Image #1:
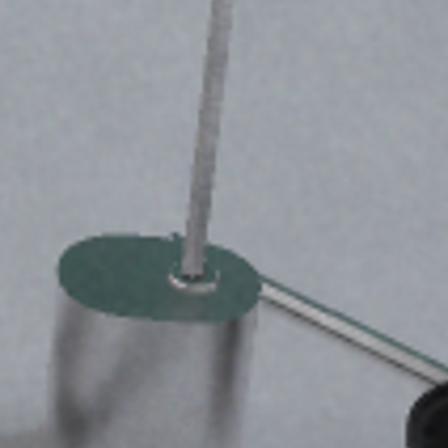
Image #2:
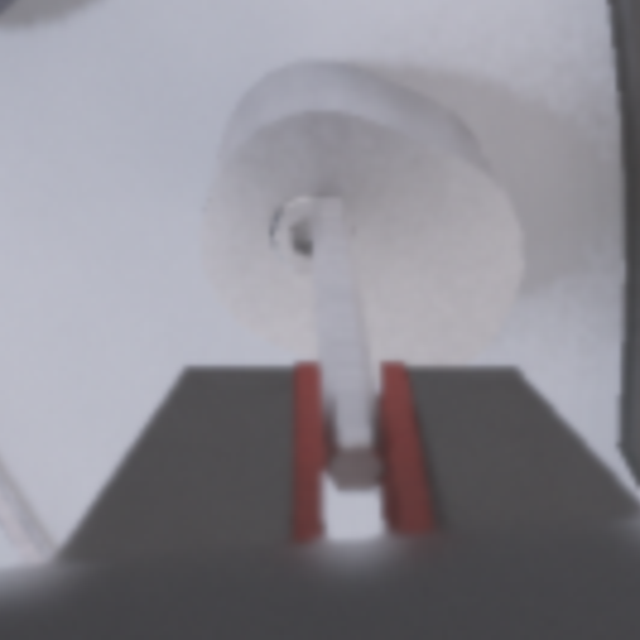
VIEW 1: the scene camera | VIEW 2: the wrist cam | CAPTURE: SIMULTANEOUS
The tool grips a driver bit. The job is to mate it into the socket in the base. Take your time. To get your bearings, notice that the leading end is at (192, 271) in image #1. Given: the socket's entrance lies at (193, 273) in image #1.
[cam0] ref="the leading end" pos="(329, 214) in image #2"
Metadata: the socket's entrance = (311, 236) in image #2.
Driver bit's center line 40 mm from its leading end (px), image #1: (218, 41)
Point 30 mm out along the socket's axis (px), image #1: (213, 102)
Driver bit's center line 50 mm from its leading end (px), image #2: (345, 364)
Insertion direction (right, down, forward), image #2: [0.00, -0.30, 0.95]
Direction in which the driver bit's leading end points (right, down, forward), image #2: [-0.01, -0.29, 0.96]
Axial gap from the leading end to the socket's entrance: 2.3 mm
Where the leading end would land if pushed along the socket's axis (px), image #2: (329, 208)
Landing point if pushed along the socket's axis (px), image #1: (190, 284)
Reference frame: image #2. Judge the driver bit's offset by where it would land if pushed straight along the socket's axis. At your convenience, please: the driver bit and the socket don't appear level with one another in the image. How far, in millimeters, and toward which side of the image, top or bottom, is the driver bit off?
Toward the top, 2.6 mm
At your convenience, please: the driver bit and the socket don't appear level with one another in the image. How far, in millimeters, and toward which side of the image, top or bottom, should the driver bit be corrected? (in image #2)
Toward the bottom, 2.6 mm
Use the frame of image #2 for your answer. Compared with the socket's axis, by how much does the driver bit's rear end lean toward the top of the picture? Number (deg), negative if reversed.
+1
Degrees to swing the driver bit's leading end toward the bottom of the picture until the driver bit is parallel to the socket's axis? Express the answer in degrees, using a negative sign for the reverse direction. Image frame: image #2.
-1
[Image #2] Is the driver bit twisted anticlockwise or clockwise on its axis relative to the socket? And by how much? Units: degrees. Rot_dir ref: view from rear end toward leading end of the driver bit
Can't tell exactly from this view: probably between 7° anticlockwise and 37° anticlockwise. I'd look again from closer, or from another side.
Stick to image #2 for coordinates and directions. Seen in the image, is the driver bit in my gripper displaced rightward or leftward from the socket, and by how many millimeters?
Rightward, 1.7 mm
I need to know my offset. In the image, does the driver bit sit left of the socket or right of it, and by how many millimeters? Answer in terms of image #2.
Right of it, 1.7 mm
